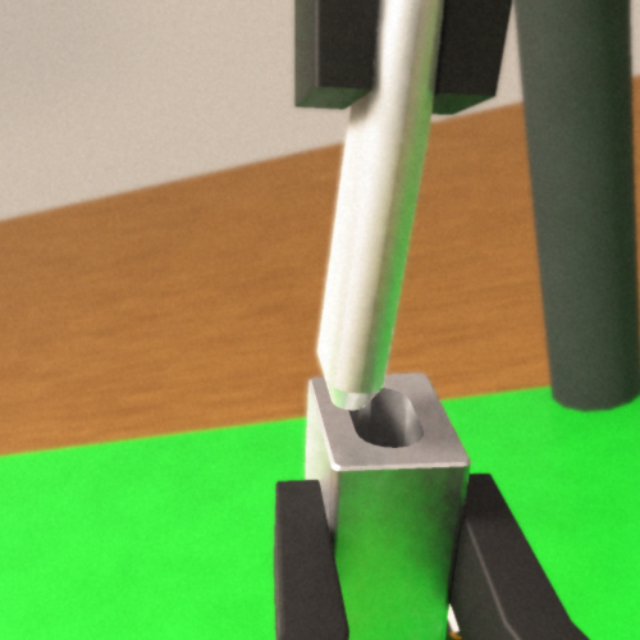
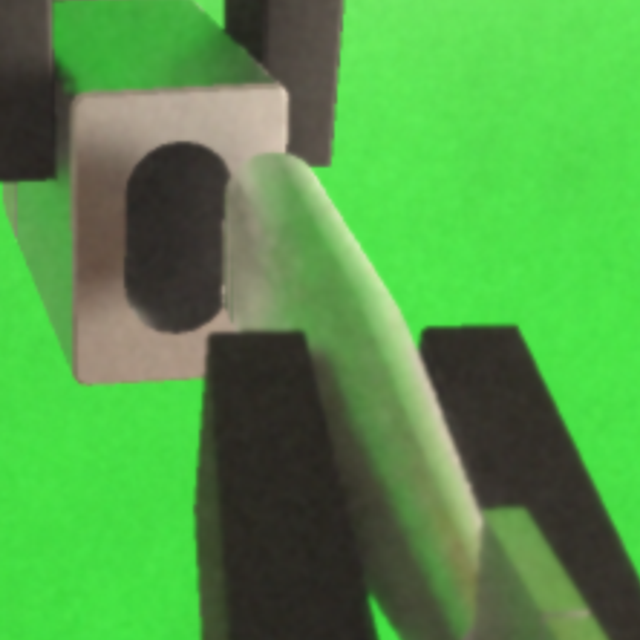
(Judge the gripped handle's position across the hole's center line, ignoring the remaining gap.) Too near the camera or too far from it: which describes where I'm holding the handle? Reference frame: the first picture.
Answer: Too near the camera.
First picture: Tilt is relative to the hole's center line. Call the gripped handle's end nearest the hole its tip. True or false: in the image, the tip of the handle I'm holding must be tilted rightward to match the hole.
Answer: True
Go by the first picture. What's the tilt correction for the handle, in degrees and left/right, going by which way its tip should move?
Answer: 5° right
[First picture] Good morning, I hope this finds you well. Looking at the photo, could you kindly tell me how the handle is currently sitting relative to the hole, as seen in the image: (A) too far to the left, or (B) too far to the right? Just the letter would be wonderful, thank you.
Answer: A
